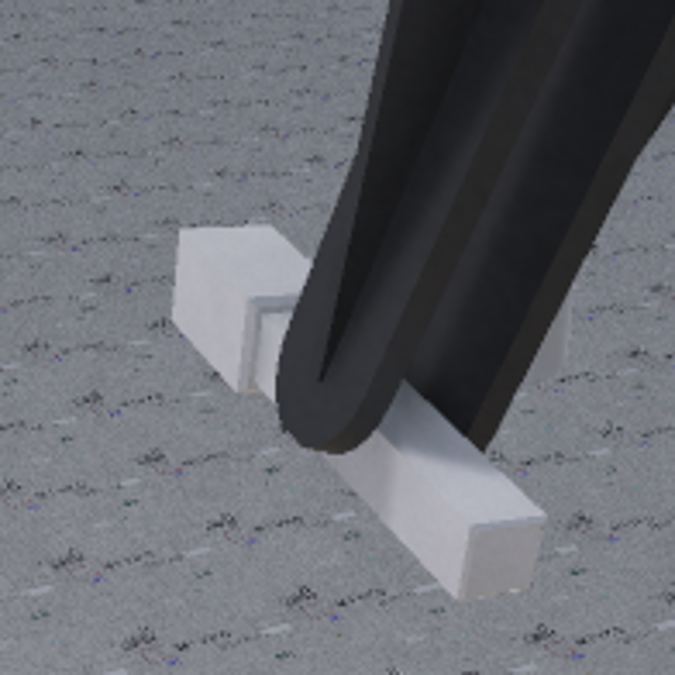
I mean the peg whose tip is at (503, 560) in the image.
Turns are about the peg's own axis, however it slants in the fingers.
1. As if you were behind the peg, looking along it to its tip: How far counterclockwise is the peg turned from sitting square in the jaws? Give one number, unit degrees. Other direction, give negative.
-18.7
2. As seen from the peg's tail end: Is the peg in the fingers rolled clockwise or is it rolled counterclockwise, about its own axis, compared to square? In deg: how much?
clockwise, 18.7°
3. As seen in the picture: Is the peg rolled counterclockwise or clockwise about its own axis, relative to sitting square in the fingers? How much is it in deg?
counterclockwise, 18.7°
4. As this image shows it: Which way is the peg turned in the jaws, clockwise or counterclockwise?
counterclockwise
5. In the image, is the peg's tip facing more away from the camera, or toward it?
toward
